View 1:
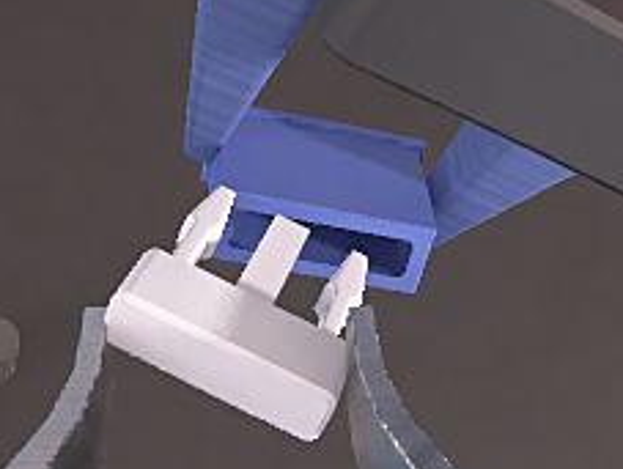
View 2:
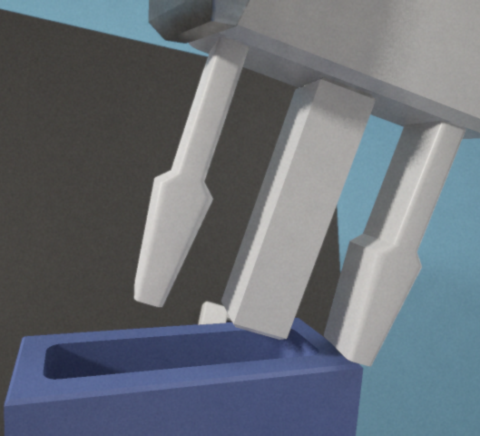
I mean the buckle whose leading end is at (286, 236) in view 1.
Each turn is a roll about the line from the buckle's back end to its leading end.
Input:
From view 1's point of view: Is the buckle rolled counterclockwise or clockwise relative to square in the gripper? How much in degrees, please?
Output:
clockwise, 21°
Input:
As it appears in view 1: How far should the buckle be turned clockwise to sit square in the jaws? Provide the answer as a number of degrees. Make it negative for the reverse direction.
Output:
-21
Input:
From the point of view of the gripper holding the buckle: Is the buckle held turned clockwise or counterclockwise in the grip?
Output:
clockwise
